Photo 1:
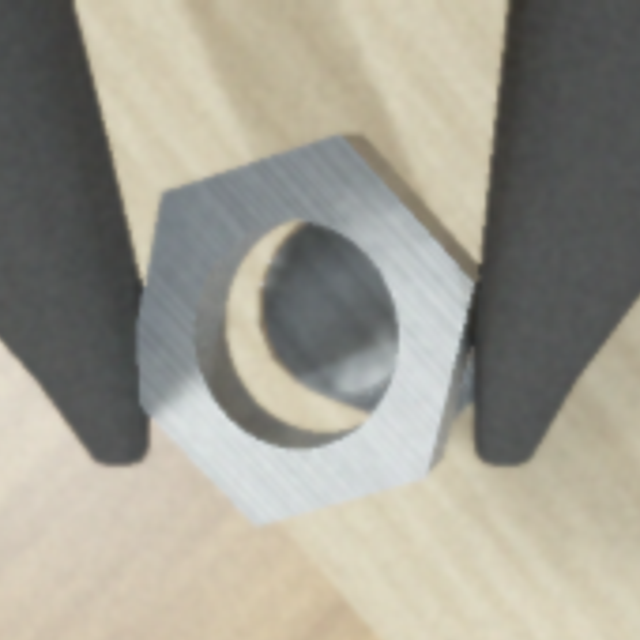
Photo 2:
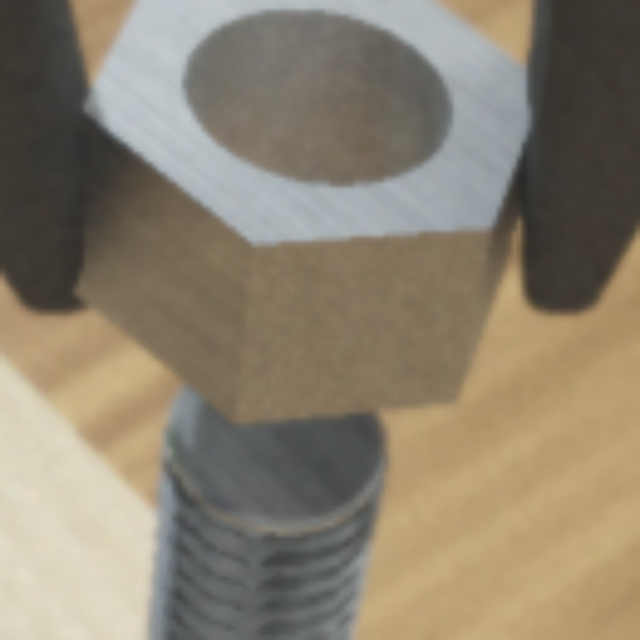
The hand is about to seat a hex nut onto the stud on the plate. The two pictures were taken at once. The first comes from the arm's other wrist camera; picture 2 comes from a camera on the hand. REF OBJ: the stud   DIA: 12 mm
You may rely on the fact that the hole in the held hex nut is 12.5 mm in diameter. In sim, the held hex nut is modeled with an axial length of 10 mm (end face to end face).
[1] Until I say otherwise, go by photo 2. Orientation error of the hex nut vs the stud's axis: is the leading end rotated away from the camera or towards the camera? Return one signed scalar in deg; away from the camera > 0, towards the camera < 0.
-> -8
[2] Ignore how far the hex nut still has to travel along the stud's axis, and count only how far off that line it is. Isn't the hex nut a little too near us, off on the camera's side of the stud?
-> No
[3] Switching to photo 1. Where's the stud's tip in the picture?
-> (341, 304)
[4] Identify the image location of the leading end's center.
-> (322, 326)
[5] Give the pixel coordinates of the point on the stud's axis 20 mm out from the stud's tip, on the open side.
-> (291, 269)
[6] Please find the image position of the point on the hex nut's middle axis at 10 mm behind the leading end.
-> (296, 337)
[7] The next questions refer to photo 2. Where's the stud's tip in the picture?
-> (278, 433)
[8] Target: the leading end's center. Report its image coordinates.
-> (295, 282)
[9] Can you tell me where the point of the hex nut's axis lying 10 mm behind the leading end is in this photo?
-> (318, 99)
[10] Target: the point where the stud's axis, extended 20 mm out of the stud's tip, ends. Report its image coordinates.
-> (321, 129)
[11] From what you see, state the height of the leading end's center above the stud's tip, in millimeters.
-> 8.4
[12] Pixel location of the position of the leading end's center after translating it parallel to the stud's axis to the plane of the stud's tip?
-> (278, 401)
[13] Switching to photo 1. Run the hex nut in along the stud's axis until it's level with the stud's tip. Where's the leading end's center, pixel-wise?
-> (342, 337)
